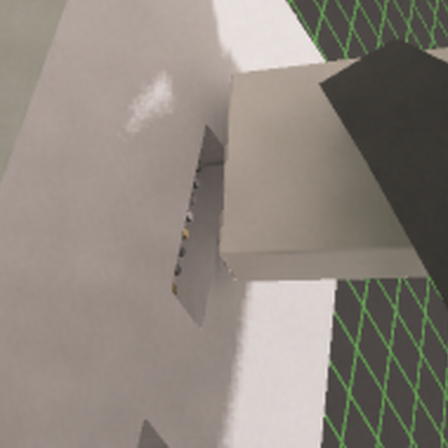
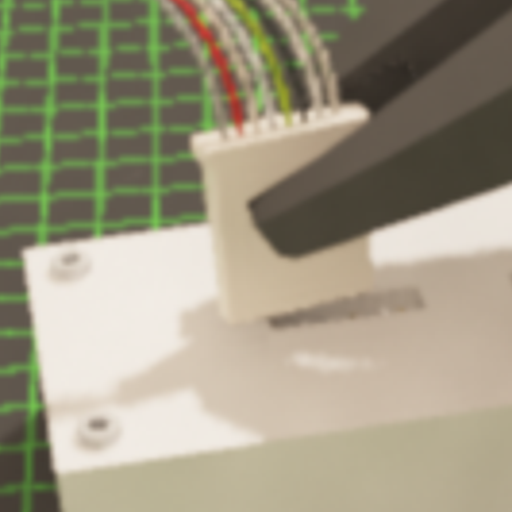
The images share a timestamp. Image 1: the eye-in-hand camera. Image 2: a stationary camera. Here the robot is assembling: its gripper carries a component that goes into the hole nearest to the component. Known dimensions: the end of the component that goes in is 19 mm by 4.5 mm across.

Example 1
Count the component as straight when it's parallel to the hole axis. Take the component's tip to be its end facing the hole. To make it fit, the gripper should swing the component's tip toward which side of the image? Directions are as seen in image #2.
Left

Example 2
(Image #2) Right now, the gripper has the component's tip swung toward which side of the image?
Right

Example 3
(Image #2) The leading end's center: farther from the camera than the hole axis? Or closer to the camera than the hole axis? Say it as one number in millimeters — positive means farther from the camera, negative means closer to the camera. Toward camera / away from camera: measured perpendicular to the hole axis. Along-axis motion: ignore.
-0.3

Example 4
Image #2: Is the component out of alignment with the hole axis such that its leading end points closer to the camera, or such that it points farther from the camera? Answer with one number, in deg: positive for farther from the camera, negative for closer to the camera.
-10

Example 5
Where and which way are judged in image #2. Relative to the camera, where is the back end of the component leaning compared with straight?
Away from the camera

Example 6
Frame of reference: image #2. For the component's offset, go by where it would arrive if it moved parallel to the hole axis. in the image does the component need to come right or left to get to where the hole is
right

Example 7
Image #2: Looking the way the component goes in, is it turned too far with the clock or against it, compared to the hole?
Against it

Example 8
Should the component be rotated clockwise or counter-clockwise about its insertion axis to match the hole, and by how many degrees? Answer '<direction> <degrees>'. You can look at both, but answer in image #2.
clockwise 11

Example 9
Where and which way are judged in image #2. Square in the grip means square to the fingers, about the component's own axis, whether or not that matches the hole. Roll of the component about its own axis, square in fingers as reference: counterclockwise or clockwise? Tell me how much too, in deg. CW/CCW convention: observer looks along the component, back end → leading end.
Counterclockwise, 11°
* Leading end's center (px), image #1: [232, 173]
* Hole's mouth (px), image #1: [204, 221]
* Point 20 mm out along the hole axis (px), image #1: [445, 175]
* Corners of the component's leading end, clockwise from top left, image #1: [230, 71], [247, 100], [235, 284], [216, 255]
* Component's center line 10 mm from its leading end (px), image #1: [352, 164]
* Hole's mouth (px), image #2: [344, 307]
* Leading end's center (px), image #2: [297, 301]
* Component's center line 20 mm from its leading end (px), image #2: [283, 151]
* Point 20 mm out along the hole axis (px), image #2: [338, 171]
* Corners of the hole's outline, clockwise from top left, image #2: [264, 307], [417, 285], [425, 308], [270, 330]
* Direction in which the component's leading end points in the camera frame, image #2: [0.08, 0.85, 0.51]
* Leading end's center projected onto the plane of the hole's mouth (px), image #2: [297, 311]
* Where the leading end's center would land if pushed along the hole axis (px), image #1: [216, 176]
